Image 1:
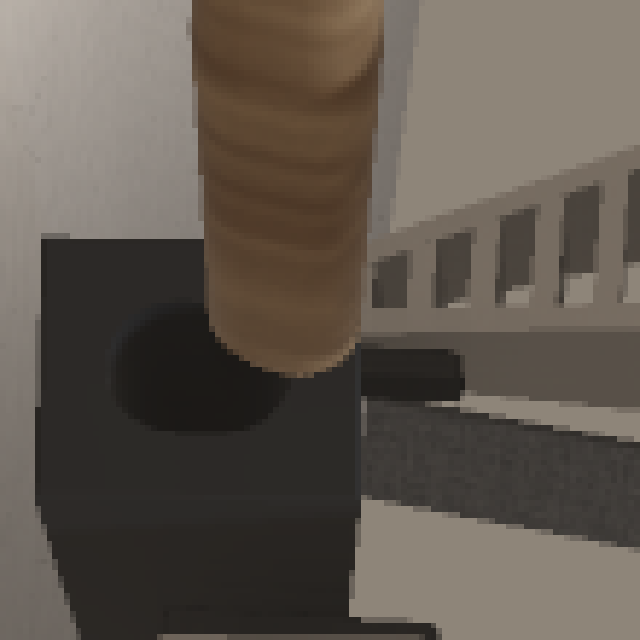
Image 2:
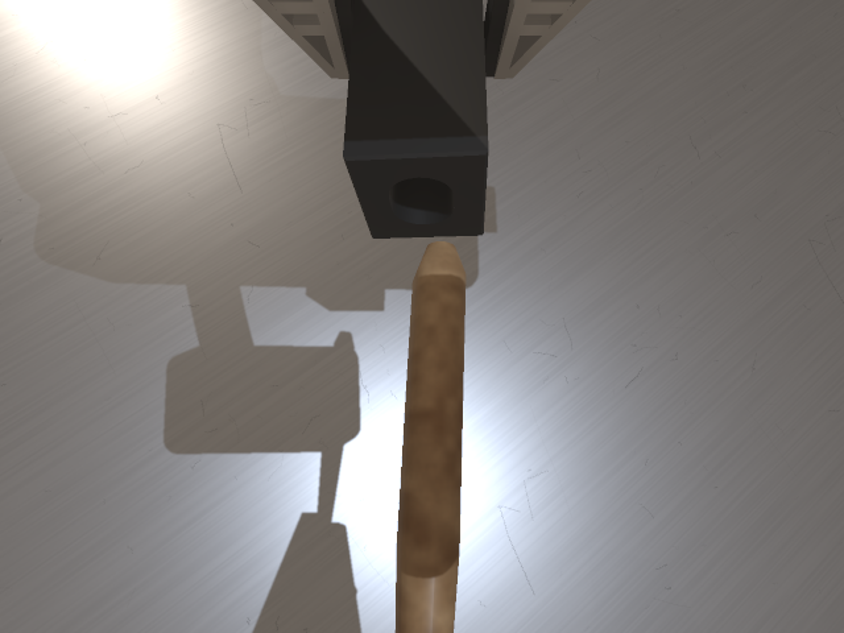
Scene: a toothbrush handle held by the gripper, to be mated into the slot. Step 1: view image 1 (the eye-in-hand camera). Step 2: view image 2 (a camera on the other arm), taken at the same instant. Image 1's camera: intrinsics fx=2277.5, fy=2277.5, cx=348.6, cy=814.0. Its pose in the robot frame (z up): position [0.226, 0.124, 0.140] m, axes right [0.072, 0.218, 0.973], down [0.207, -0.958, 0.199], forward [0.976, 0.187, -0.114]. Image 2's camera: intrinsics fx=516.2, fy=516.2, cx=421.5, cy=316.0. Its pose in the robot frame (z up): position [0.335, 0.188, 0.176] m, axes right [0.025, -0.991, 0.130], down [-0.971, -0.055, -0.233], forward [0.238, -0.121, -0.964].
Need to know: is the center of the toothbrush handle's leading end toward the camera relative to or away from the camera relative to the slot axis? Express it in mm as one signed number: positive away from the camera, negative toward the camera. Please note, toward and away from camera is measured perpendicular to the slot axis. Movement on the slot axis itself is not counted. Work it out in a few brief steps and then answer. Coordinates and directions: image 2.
Image 2: leading end at (439,251), slot at (421,202)
Image 1: leading end at (284,345), slot at (199,366)
Let g be the gap along the axis, d the offset away from image 2's camera, and s the offset to the right in image 2
s ≈ 2.5 mm
In image 2 it looks 6.2 mm out along the axis: 0.85 g + 0.53 d - 0.01 s = 6.2
In image 1 it looks 5.4 mm across the axis (right is positive): -0.98 d - 0.17 s = 5.4
Solving: g = 11.0 mm, d = -5.9 mm
Final answer: -5.9

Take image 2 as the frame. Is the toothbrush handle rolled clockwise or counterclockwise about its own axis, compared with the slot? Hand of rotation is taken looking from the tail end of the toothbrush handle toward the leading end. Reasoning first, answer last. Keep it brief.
Across its leading end, its midline runs from (425,249) to (453,253)
Matched to the slot, that would run from (425,251) to (454,251)
So it's rolled about 15° clockwise
Final answer: clockwise

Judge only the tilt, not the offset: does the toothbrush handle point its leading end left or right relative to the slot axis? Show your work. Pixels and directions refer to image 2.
Leading end at (439,251)
30 mm back along its center line: (429,493)
If it were straight, that would be at (439,494)
The difference has a component of 10.4 px left
At about 9.0 px/mm, that's 10.4 / 9.0 = 1.2 mm
Its tail end leans asin(1.2 / 30) = 2° that way, so its leading end points right
Final answer: right
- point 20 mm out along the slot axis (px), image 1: (188,239)
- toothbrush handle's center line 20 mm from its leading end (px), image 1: (285,190)
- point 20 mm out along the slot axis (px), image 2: (420,330)
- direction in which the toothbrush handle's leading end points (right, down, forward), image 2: [0.05, -0.94, 0.34]
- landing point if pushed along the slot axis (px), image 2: (439,179)
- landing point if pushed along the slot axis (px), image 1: (283,408)

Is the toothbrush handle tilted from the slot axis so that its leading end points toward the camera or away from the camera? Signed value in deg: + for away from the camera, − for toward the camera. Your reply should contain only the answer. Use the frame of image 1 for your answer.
-2
